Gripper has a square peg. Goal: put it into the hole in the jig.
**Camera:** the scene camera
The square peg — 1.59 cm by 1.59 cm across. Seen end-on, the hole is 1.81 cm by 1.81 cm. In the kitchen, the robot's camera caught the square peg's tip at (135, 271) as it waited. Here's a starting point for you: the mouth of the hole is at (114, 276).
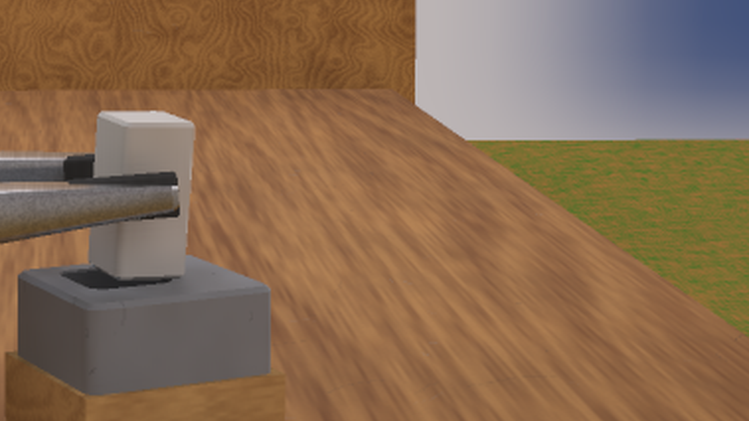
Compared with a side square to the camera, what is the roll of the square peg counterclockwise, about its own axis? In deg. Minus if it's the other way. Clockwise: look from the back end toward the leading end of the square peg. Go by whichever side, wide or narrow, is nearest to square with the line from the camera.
+27

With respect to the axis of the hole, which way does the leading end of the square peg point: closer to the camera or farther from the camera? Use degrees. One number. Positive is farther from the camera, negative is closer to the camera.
+1

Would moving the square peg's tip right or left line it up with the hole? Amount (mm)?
left, 4 mm

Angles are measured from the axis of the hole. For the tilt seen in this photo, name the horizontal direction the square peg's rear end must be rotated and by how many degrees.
Left, 4°

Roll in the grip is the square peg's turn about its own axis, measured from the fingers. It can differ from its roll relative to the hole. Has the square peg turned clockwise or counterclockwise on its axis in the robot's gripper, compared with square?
counterclockwise
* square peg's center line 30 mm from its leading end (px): (145, 126)
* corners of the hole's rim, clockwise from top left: (56, 272), (133, 264), (175, 281), (94, 289)
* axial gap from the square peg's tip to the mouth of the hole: 1 mm
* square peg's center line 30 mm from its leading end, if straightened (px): (135, 126)
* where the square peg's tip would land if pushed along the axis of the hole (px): (135, 274)
